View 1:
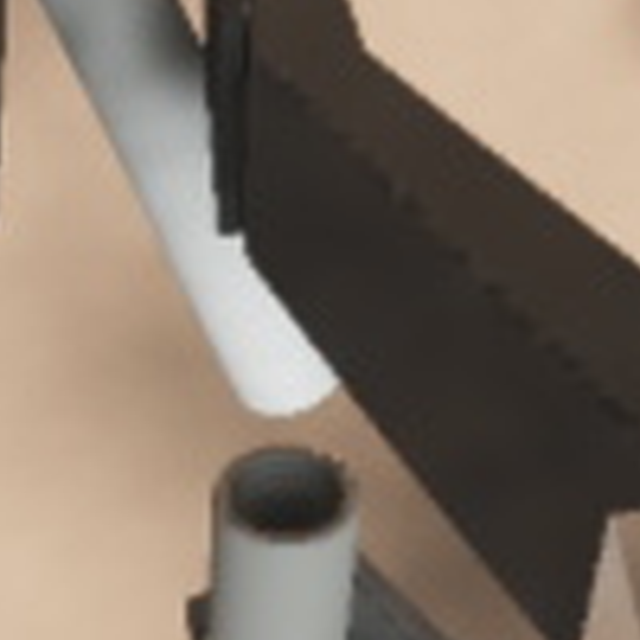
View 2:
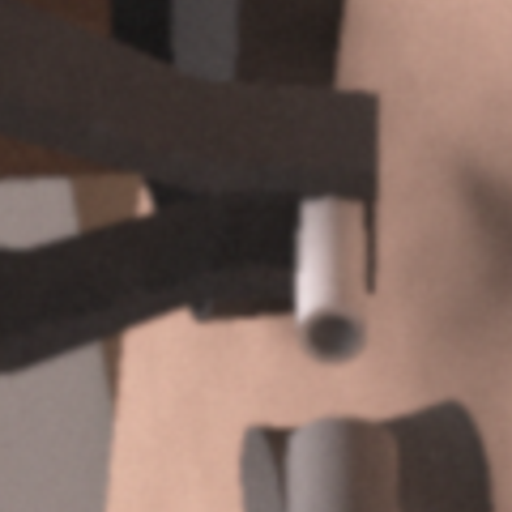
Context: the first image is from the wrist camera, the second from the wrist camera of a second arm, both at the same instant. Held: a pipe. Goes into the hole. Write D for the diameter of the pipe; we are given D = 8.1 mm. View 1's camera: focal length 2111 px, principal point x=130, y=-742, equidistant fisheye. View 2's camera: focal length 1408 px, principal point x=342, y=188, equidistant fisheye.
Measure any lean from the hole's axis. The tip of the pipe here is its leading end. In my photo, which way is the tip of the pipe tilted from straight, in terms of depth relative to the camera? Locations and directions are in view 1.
Away from the camera
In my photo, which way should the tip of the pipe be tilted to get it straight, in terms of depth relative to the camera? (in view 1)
Toward the camera
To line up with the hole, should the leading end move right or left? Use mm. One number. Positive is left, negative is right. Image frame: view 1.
-0.4
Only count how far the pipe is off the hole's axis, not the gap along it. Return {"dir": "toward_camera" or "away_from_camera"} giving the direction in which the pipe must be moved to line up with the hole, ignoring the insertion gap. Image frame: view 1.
{"dir": "away_from_camera"}
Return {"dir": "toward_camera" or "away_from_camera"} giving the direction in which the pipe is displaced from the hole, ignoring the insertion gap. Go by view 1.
{"dir": "toward_camera"}
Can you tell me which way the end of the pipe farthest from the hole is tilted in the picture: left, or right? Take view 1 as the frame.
Left
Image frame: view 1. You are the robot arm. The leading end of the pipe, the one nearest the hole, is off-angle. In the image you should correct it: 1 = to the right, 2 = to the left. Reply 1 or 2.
2
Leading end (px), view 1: x=289, y=371
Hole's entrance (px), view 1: x=286, y=493
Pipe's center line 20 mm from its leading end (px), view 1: x=197, y=183
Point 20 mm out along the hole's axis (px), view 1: x=299, y=315
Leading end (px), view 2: x=332, y=335
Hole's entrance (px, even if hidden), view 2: x=342, y=443
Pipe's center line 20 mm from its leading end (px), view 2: x=332, y=254
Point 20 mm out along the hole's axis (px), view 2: x=342, y=301
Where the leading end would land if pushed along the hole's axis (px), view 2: x=331, y=446
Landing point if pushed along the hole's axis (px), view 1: x=280, y=505
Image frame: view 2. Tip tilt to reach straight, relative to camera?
20° away from the camera.
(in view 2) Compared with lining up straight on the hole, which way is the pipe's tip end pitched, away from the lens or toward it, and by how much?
Toward the lens, 20°
